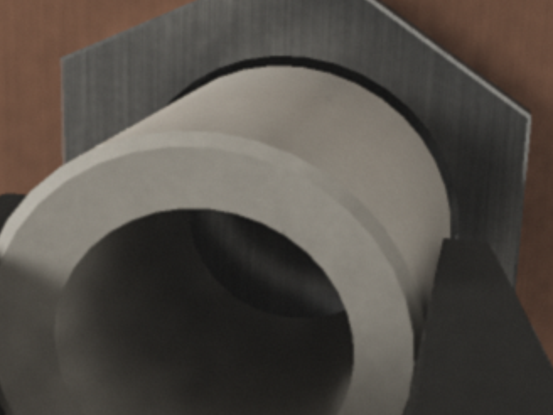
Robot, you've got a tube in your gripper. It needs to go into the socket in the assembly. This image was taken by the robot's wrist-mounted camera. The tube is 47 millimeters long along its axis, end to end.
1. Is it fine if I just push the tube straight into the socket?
Yes. It's lined up and straight, so push it straight in.
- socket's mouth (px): [298, 216]
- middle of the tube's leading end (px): [295, 221]
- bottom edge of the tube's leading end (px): [312, 365]
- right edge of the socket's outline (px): [458, 210]
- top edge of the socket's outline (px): [279, 55]
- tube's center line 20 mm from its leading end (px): [265, 265]
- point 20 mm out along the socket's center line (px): [270, 259]
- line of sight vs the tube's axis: 14.8 deg
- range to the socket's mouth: 16.3 cm
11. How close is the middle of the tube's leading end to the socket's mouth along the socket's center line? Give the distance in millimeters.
Hard to tell when looking along the axis: probably 0 to 12 mm. A look from the side would help.
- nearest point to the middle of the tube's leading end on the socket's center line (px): [295, 221]
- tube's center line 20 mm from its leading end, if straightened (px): [265, 265]
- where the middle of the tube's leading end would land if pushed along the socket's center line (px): [298, 217]
